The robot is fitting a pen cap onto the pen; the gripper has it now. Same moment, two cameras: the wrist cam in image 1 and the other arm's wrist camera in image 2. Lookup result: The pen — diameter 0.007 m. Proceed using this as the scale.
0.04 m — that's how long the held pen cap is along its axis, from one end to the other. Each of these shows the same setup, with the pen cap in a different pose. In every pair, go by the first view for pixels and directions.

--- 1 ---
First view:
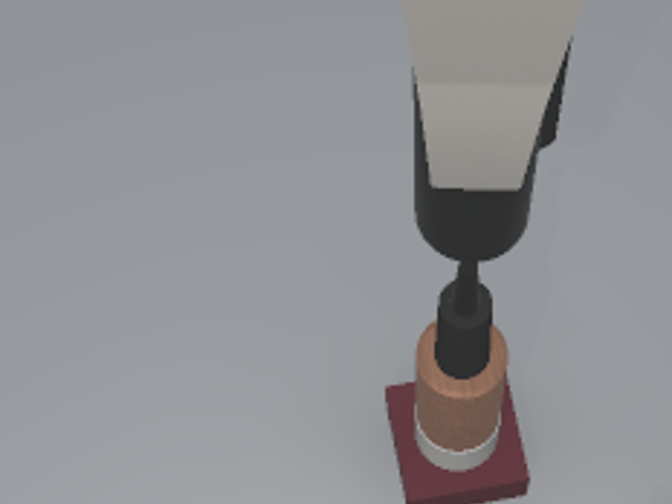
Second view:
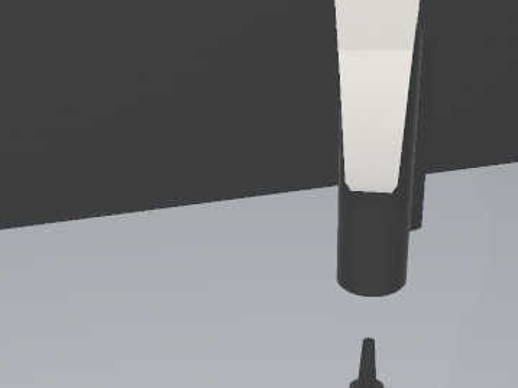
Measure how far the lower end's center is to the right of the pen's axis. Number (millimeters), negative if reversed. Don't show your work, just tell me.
0
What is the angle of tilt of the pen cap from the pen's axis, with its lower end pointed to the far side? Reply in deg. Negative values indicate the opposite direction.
0
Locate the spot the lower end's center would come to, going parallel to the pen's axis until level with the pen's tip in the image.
[468, 265]

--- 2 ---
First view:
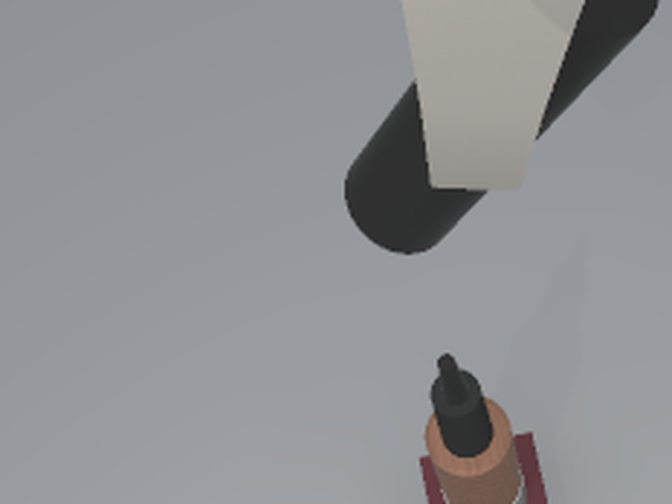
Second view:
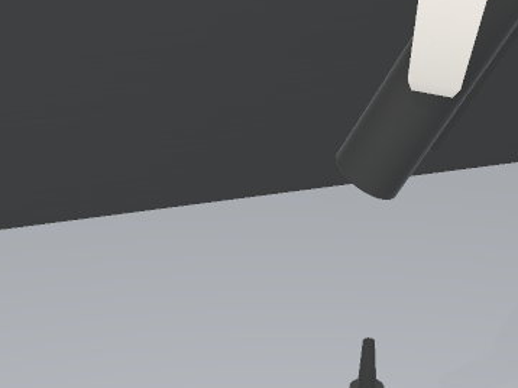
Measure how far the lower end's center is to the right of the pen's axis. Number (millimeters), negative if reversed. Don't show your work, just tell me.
0
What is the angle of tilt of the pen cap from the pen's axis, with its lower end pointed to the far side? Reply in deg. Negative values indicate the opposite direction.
10
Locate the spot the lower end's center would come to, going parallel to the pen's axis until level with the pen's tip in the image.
[431, 315]

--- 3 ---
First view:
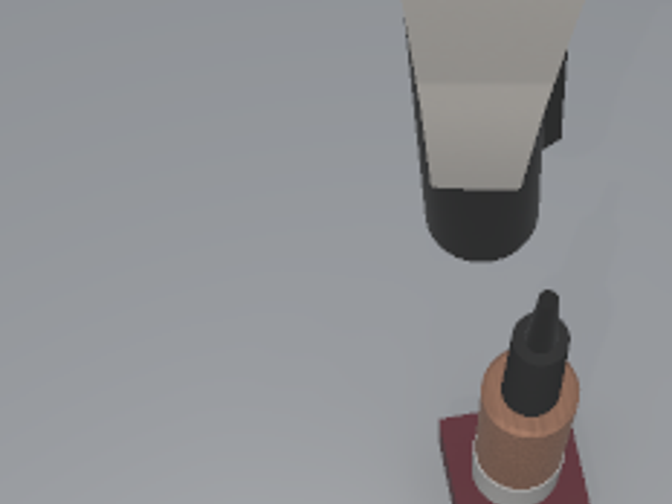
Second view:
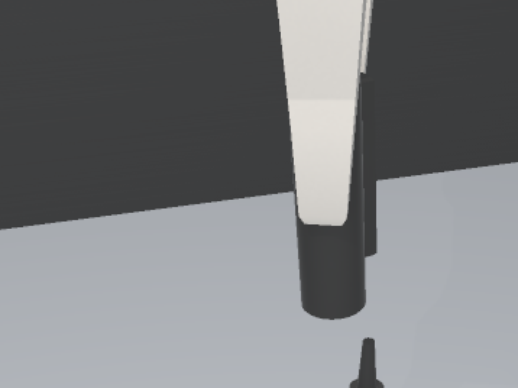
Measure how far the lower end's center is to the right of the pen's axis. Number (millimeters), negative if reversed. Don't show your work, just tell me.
-8
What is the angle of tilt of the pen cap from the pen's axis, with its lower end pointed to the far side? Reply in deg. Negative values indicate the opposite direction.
0
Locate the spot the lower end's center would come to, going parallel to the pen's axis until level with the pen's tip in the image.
[481, 220]

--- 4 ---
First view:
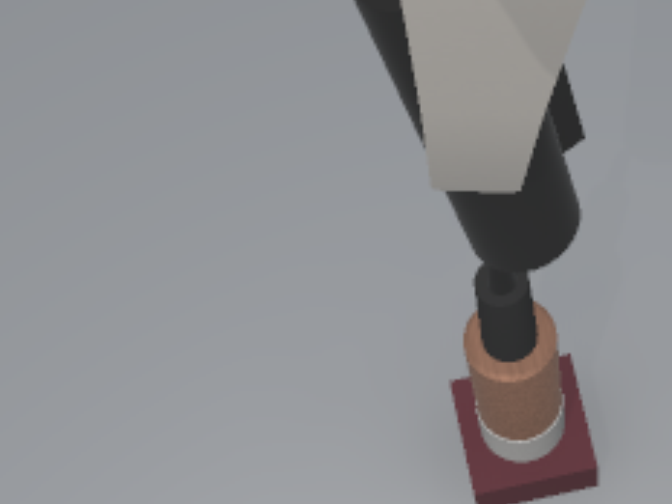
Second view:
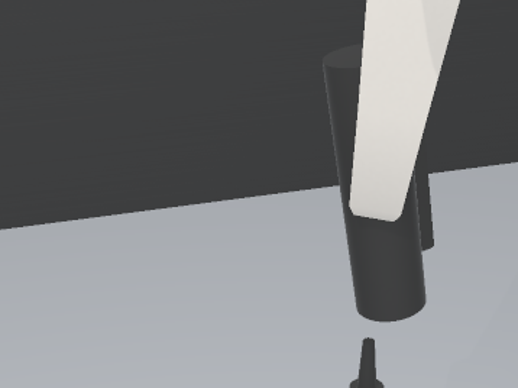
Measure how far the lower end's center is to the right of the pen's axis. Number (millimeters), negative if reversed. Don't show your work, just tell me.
3
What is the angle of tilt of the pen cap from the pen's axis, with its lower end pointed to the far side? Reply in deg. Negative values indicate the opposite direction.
-3
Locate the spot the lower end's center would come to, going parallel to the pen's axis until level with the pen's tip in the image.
[528, 267]

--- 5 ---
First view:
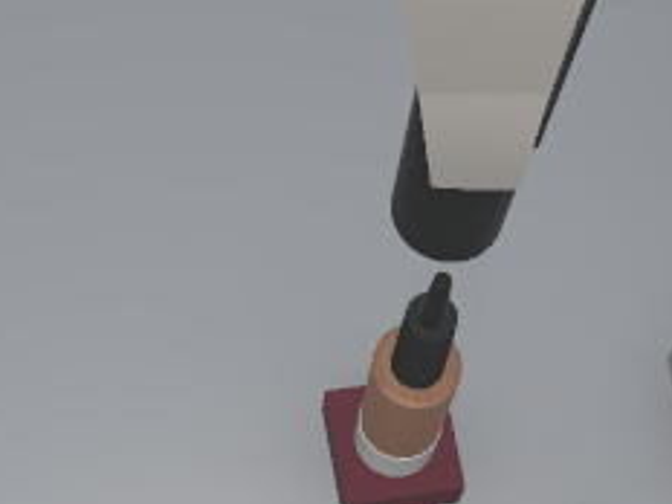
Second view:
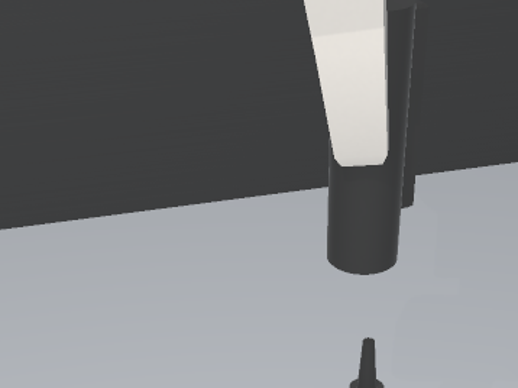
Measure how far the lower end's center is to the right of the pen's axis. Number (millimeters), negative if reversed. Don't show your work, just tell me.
-2
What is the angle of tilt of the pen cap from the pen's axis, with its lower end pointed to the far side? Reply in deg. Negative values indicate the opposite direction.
0
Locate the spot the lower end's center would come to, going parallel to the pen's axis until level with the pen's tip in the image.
[427, 279]

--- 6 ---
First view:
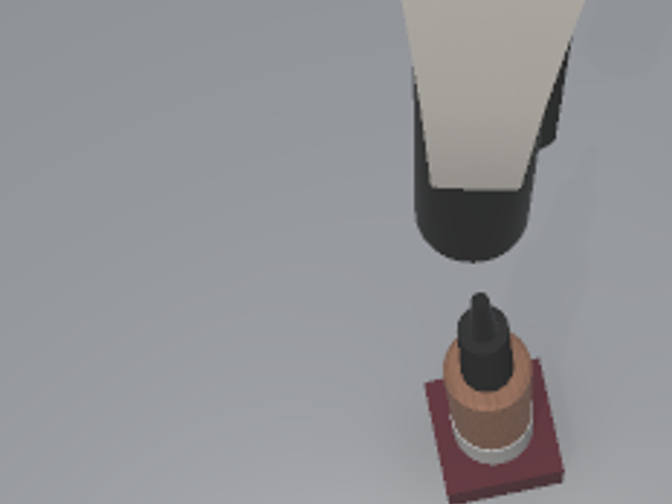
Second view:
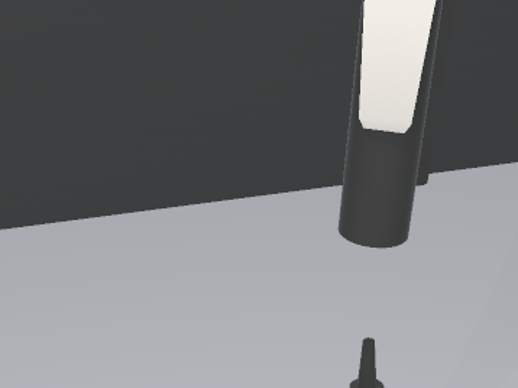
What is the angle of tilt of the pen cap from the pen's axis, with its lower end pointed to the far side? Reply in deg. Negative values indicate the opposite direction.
-4
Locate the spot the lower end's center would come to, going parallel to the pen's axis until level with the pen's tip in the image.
[478, 280]
